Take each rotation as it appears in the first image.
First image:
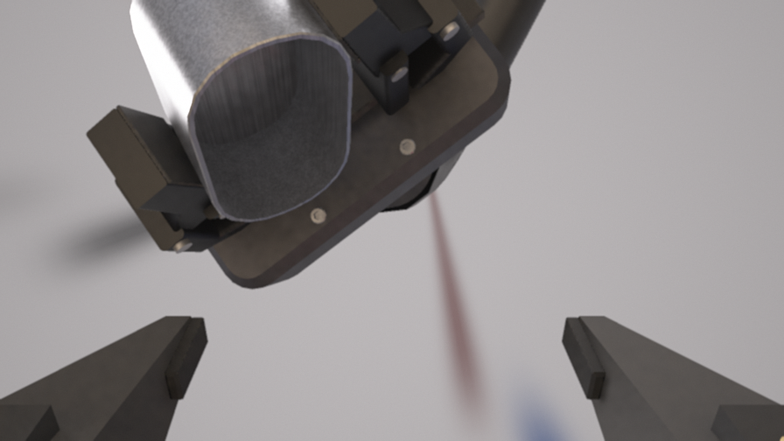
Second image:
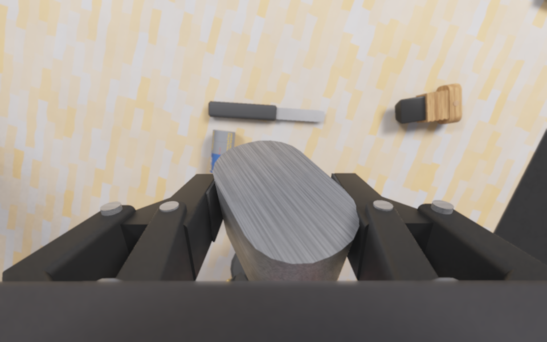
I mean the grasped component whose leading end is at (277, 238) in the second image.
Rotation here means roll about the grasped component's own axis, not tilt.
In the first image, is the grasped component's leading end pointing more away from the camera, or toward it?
toward
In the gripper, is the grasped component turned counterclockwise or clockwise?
clockwise
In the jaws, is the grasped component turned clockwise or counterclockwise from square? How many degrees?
clockwise, 30°
